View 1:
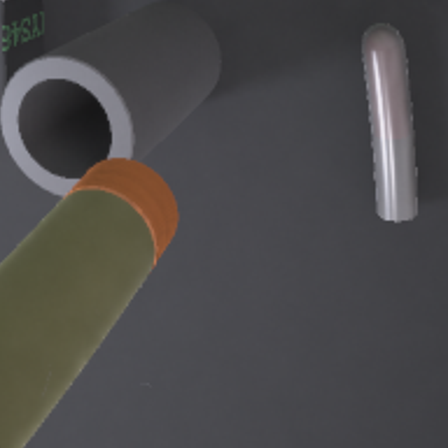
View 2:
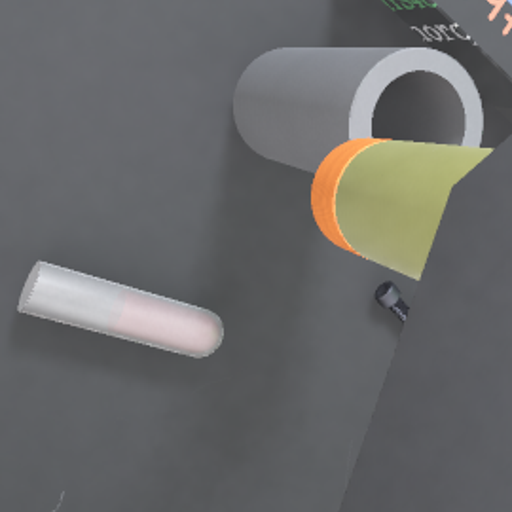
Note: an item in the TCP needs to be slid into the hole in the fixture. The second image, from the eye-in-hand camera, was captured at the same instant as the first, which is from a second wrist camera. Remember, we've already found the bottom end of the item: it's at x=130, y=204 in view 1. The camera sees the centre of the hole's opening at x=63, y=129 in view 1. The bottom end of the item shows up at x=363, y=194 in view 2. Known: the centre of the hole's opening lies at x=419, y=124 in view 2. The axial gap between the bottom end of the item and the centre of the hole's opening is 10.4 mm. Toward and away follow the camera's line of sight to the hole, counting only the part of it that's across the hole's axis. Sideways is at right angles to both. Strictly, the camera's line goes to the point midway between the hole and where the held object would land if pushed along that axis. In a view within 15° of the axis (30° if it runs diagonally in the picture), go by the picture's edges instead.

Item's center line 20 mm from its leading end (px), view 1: x=82, y=265
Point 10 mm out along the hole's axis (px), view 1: x=39, y=145
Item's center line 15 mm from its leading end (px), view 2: x=399, y=203
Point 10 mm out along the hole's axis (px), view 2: x=448, y=128
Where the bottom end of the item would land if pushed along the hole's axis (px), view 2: x=336, y=185
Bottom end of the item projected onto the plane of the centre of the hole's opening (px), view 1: x=150, y=183

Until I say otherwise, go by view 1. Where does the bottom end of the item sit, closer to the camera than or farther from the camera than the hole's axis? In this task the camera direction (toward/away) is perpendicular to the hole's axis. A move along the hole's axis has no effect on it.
Closer

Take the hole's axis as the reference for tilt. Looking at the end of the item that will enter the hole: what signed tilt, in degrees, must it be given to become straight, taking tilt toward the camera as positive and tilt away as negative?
-4°

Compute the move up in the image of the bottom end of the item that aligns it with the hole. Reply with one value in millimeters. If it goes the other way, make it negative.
+18

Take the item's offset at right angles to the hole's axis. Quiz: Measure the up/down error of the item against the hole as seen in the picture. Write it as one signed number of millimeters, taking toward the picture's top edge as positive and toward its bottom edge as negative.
-18 mm

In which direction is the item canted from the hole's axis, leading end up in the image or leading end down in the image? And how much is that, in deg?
4 deg up

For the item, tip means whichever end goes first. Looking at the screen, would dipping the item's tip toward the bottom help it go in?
Yes

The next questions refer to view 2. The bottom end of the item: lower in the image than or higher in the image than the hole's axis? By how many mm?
14 mm lower
